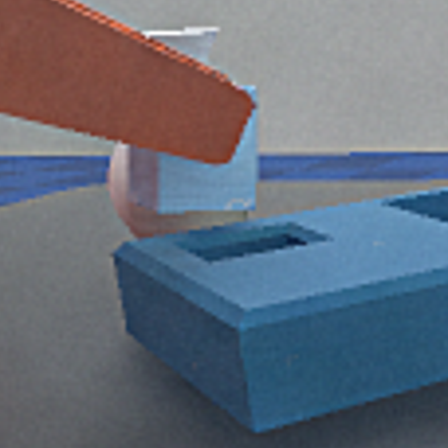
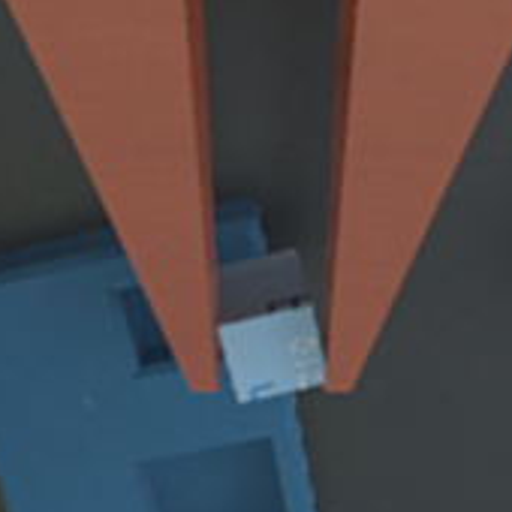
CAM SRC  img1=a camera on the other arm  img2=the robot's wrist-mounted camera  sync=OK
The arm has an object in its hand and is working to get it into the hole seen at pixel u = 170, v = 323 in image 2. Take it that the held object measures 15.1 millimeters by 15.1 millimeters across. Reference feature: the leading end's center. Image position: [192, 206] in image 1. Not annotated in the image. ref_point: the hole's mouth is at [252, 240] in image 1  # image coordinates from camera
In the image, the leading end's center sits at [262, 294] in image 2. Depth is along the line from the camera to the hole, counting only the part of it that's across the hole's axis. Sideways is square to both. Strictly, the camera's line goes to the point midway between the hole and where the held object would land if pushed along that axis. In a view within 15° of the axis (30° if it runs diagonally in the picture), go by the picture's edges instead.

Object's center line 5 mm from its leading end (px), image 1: [191, 175]
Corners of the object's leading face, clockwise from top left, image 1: [128, 202], [221, 200], [256, 210], [158, 211]
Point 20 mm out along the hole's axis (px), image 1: [233, 114]
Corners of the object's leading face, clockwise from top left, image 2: [209, 268], [296, 247], [313, 320], [230, 340]
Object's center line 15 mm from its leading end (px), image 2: [271, 338]
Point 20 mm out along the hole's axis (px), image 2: [167, 368]
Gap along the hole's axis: 4 mm
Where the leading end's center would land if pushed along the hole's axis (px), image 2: [261, 287]
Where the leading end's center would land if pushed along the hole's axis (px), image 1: [195, 229]
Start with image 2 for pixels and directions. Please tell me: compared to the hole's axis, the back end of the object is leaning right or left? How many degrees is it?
Right, 3 degrees
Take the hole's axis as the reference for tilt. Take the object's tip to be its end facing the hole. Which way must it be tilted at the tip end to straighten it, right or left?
right
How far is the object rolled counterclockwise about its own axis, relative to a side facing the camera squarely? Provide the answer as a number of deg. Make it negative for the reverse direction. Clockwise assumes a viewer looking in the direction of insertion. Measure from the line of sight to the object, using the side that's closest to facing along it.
3
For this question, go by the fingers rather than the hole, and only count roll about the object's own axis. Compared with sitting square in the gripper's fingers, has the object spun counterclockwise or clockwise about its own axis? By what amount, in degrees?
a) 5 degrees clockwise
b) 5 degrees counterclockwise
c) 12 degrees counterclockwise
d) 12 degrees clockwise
c
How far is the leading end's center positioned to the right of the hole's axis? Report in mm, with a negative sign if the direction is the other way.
16
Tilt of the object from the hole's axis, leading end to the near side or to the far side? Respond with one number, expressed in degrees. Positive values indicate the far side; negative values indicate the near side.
-9
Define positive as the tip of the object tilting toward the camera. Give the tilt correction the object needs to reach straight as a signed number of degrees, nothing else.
-9
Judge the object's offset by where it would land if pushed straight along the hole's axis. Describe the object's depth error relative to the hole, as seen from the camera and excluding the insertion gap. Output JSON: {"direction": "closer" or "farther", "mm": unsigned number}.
{"direction": "closer", "mm": 7}
